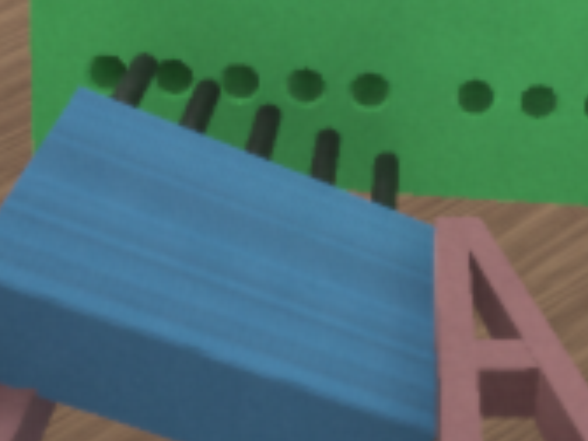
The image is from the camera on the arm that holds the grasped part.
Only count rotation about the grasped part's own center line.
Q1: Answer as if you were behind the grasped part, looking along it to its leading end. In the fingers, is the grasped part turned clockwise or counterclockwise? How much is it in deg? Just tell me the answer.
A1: clockwise, 23°
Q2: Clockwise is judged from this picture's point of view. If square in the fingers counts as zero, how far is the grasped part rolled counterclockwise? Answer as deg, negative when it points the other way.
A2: -23
